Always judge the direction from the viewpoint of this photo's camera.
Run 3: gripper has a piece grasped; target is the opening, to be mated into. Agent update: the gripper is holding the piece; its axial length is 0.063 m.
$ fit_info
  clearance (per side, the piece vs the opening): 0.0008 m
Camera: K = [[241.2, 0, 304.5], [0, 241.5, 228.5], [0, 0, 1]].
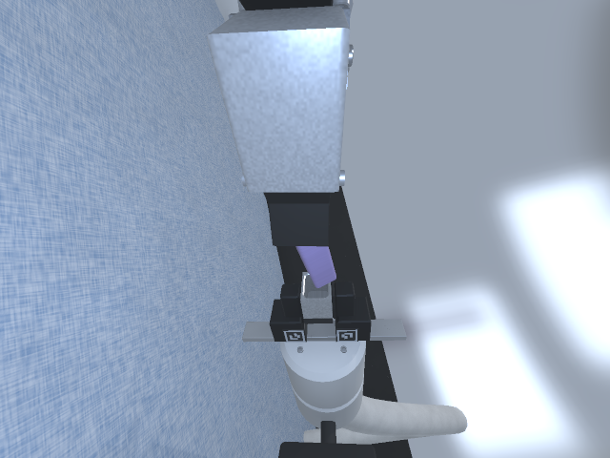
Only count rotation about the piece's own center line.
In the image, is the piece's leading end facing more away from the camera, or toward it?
Away
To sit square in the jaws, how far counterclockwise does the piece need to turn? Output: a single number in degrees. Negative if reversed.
-20.7
